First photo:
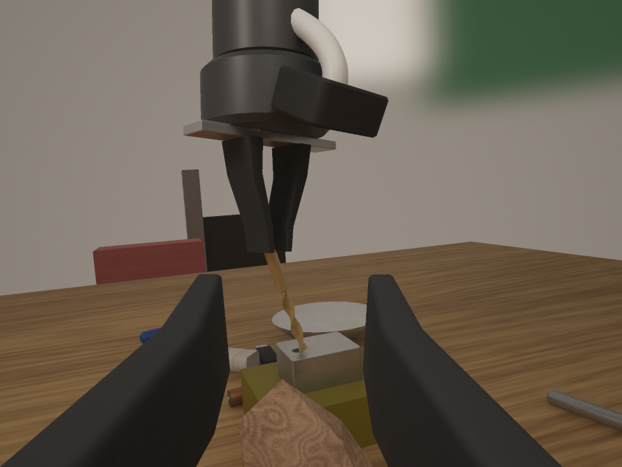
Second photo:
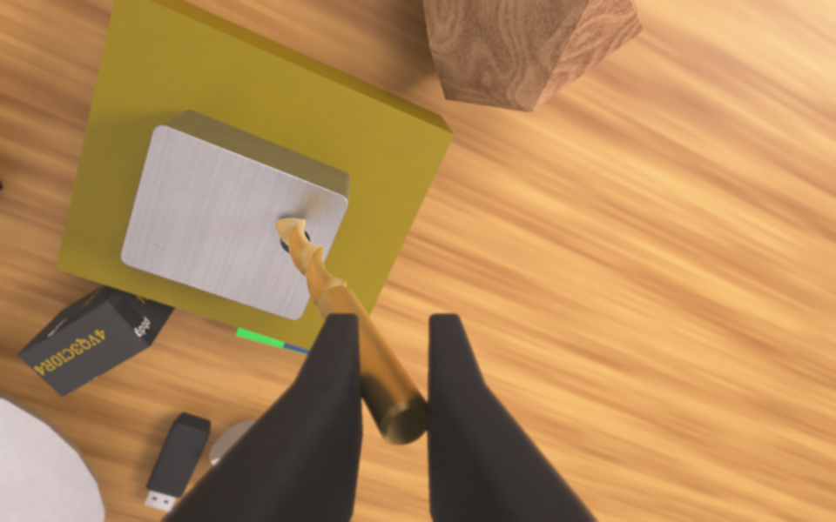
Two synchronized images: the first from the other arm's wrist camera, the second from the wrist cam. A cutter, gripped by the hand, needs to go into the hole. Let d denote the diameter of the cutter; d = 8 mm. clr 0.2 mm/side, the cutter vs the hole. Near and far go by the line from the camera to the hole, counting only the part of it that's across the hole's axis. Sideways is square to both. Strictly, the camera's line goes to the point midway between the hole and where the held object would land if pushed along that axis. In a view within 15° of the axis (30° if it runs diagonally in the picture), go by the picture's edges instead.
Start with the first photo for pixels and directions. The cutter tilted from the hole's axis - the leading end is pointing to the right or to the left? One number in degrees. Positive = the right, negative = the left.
+13.2

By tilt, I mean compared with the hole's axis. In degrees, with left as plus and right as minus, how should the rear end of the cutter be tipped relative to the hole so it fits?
-13.2°

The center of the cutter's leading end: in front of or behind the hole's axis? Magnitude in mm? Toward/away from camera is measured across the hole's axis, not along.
in front, 3.6 mm

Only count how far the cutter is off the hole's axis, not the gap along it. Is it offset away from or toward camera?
Toward

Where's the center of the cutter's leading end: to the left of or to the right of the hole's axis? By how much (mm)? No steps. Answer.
right, 4.2 mm

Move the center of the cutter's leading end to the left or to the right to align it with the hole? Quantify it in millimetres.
left, 4.2 mm

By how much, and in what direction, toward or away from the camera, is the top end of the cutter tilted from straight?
12.0° toward the camera
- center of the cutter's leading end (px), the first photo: [303, 349]
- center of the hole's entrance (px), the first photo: [297, 350]
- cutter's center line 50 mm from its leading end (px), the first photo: [282, 288]
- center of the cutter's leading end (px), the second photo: [290, 224]
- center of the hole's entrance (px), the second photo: [295, 240]
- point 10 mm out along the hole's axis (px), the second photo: [290, 255]
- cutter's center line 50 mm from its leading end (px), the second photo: [338, 306]
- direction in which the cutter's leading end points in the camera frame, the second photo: [-0.38, -0.38, 0.84]
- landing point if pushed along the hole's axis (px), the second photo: [290, 222]
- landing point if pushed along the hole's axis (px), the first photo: [303, 351]
